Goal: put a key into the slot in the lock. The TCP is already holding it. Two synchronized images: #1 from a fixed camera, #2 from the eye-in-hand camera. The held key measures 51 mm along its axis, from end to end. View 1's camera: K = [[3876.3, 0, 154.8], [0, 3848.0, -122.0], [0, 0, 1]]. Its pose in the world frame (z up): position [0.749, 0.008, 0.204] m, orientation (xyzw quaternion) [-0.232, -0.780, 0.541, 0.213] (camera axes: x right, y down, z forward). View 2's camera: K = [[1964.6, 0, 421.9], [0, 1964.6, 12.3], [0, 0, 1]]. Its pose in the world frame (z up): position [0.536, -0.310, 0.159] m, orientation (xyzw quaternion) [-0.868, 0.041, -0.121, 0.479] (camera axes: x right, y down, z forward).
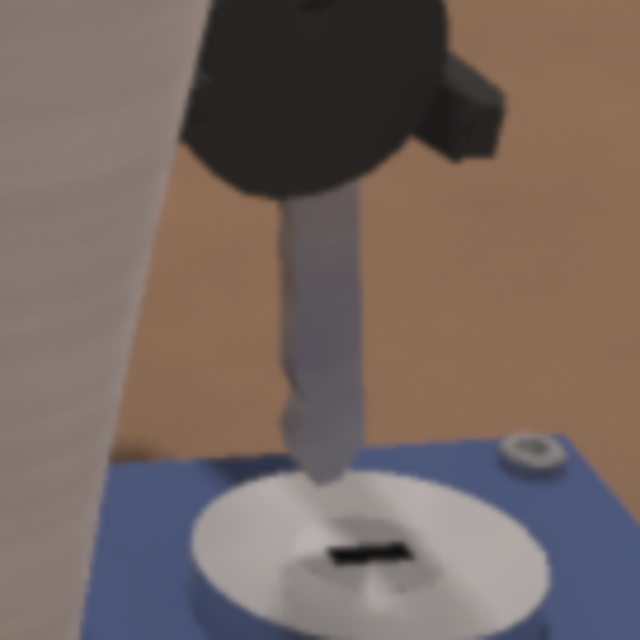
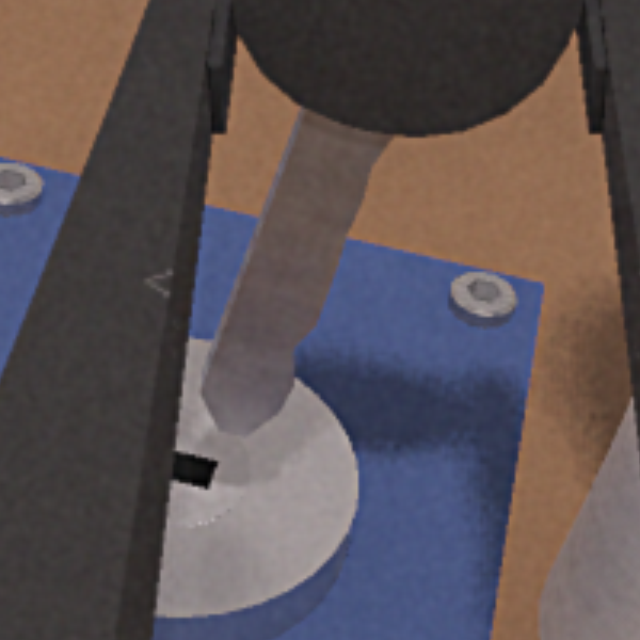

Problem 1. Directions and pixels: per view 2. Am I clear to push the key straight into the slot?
Not yet. Swing the key's upper end 9.6° left and 3.7° toward the camera, pivoting on its tip. Turn it 9.2° clockwise, as seen from its upper end. Move the key 4.3 mm left and 1.9 mm away from the camera. Then slide it straight in.
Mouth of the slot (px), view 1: [370, 554]
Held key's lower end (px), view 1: [321, 475]
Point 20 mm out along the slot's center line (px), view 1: [395, 336]
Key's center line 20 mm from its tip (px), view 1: [315, 269]
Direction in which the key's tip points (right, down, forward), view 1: [0.04, 0.90, 0.44]
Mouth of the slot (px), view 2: [168, 464]
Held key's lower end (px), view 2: [233, 422]
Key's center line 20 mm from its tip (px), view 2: [316, 207]
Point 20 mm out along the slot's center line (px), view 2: [197, 261]
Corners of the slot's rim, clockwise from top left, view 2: [128, 439], [218, 461], [208, 490], [117, 468]
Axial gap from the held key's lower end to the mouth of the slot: 7.0 mm
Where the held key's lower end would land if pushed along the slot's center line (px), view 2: [222, 490]
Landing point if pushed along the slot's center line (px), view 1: [313, 551]
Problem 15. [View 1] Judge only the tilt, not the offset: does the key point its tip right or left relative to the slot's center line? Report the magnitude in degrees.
6.4° right
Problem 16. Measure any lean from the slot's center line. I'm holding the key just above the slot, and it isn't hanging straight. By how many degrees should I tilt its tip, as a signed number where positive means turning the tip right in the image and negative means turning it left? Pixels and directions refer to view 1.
-6.4°
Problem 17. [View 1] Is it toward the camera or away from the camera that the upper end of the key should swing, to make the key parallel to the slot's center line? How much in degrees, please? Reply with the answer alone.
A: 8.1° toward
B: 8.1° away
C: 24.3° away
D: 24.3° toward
B
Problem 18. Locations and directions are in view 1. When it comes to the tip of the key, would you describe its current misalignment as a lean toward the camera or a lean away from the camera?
Away
